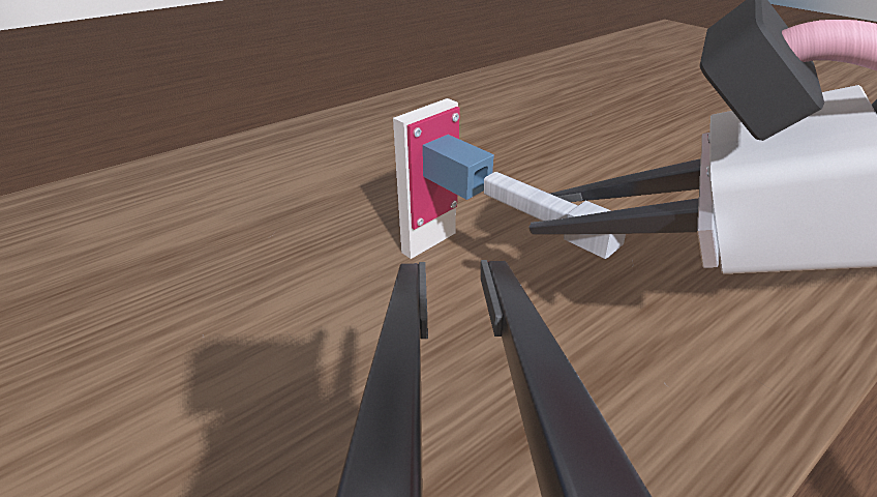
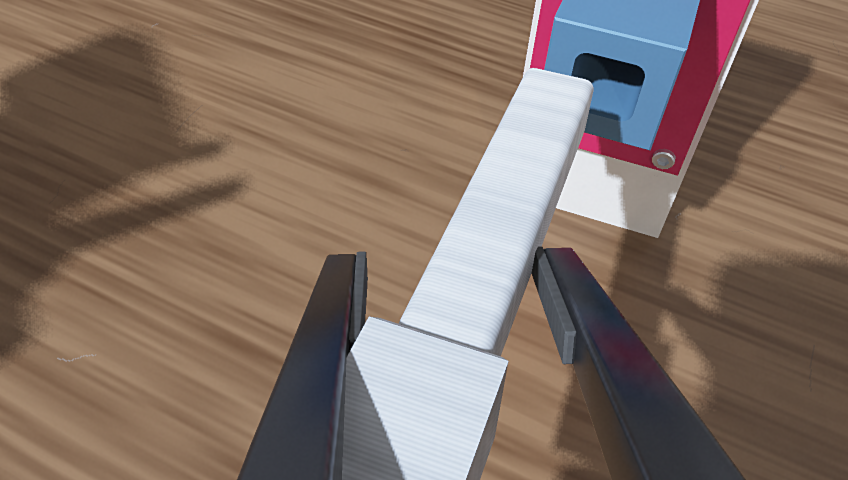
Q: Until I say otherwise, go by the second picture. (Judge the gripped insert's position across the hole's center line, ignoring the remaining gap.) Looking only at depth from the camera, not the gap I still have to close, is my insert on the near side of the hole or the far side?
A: It's on the near side.
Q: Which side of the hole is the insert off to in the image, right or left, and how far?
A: Left, 7.7 mm
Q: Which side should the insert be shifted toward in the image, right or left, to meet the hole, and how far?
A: Right, 7.7 mm
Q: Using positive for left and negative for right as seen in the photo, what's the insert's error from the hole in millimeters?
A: +7.7 mm
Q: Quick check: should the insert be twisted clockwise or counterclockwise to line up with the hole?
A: clockwise
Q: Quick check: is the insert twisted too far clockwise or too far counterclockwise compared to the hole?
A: counterclockwise
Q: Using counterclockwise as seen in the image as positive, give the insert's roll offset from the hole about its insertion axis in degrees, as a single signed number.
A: 2
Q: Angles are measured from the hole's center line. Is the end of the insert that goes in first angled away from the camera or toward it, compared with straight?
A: away
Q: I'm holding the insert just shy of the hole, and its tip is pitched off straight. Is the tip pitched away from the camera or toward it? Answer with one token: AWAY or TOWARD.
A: AWAY
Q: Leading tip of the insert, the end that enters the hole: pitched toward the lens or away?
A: Away
